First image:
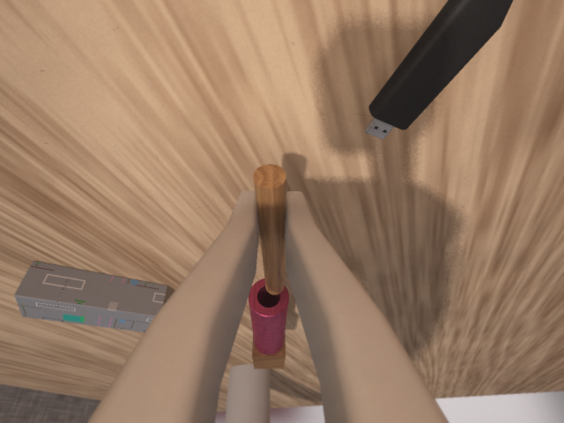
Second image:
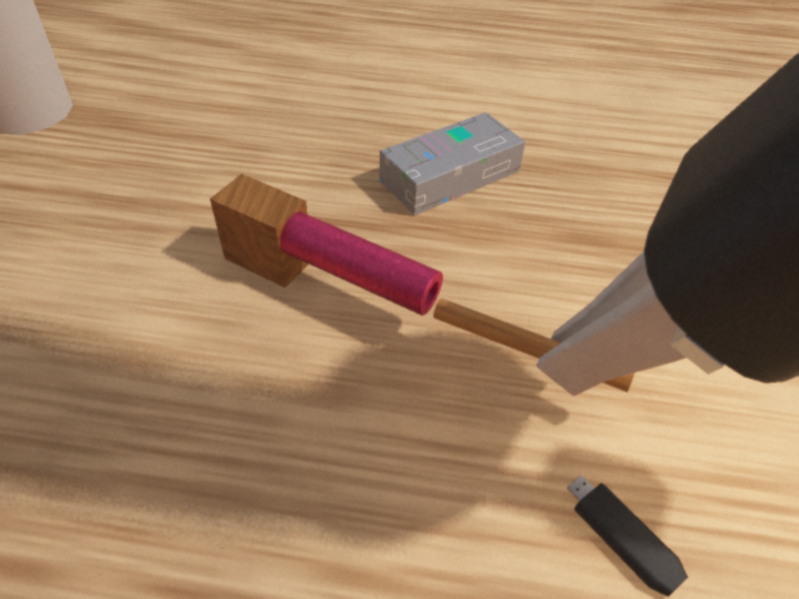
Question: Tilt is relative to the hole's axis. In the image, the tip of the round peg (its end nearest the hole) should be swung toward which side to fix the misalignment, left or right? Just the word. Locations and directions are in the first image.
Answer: left
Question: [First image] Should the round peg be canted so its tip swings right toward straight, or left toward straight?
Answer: Left
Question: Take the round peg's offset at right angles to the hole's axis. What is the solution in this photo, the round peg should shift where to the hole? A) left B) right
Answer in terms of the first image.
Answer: A
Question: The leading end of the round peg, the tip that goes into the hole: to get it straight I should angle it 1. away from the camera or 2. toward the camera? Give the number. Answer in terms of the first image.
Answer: 2
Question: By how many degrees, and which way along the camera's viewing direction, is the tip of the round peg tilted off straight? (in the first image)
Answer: 3.2° away from the camera
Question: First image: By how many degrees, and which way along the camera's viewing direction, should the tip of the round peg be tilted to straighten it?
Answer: 3.2° toward the camera
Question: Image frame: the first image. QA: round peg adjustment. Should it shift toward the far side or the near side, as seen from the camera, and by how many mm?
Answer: Near side, 3.4 mm
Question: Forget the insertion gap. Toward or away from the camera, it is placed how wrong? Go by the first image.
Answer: Too far away from the camera
